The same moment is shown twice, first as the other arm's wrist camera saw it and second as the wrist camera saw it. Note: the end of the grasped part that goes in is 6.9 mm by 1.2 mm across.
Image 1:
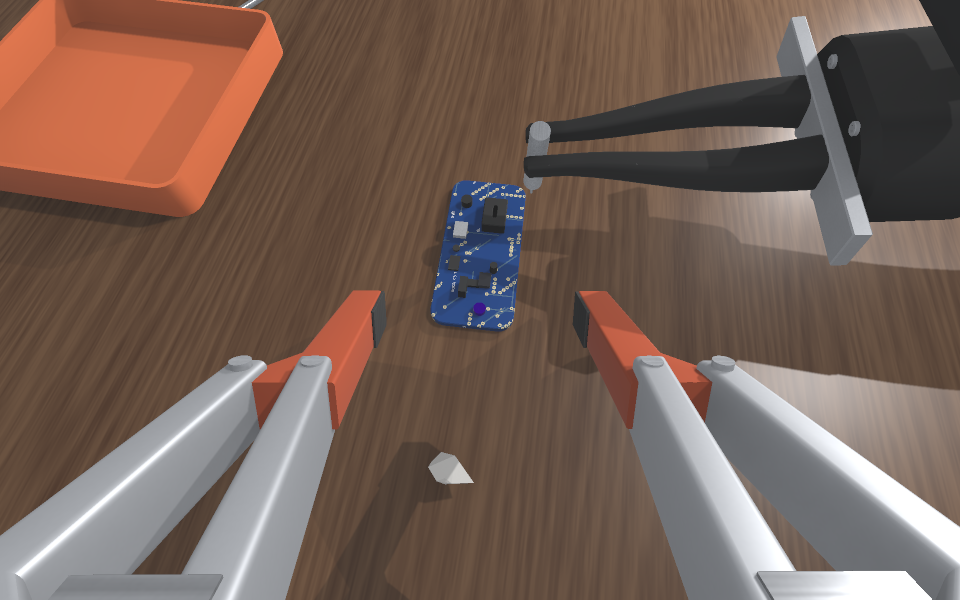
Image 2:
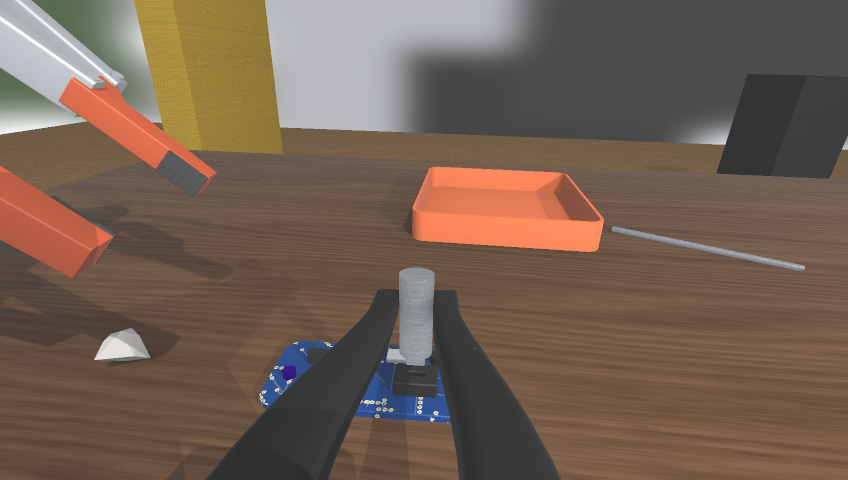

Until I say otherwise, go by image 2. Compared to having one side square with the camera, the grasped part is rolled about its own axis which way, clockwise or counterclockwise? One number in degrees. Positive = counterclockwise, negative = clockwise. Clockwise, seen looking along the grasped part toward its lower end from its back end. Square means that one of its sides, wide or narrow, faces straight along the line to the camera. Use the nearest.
-4.3
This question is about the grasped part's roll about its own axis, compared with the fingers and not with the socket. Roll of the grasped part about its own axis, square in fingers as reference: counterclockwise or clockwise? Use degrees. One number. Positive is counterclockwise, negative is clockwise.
-1.8
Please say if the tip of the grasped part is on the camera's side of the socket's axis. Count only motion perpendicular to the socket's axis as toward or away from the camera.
Yes
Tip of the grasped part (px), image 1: (531, 188)
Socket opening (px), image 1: (494, 211)
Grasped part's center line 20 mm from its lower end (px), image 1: (536, 158)
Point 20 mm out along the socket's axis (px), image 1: (496, 185)
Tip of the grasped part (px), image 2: (415, 364)
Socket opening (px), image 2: (416, 373)
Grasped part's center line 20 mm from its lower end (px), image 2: (416, 316)
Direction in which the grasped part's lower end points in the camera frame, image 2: [-0.02, 0.91, 0.40]
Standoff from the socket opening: 19 mm
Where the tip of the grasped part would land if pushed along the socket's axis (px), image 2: (414, 405)
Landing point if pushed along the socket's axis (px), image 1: (527, 213)
